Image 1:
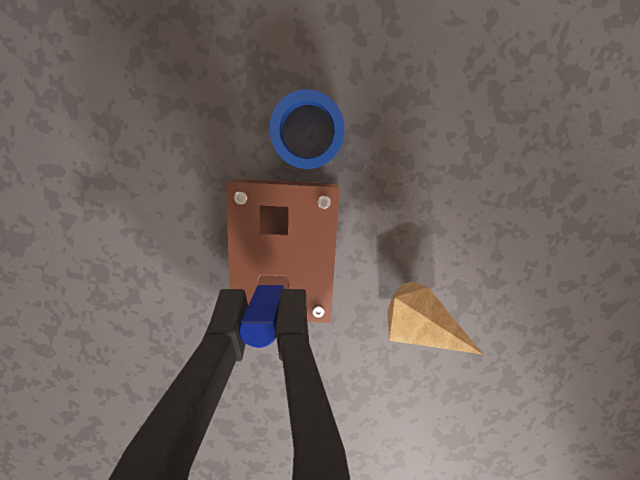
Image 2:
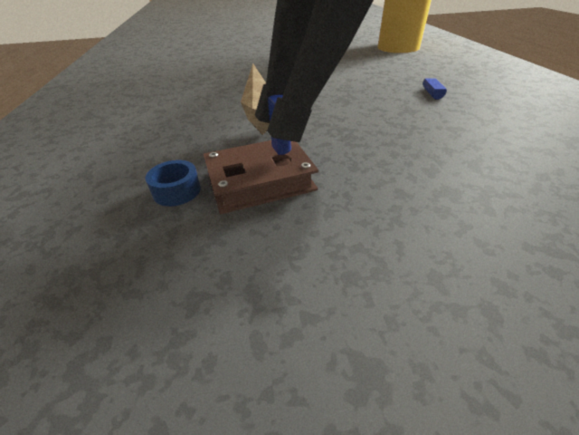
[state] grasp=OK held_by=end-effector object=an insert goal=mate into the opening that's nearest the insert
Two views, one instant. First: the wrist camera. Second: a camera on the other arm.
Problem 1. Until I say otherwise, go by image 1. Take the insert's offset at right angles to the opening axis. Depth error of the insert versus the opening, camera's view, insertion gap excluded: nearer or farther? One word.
farther
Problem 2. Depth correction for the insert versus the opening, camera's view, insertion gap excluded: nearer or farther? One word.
nearer
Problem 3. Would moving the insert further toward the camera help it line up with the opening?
Yes
